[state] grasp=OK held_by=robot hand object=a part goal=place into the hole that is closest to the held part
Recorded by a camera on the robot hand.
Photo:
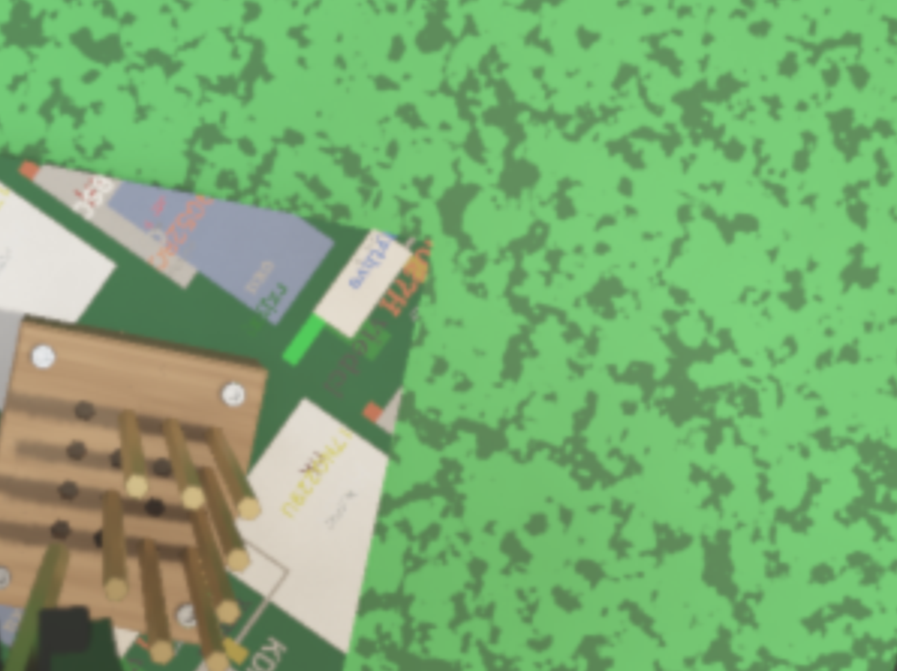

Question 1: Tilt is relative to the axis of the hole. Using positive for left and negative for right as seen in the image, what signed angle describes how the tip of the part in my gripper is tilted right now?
-2°

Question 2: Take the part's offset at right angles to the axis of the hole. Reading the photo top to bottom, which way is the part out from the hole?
Toward the bottom

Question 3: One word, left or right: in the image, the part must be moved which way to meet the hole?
right

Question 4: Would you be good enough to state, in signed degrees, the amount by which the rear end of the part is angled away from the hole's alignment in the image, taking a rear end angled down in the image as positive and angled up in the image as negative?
-3°

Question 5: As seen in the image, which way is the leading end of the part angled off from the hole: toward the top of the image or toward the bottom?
bottom
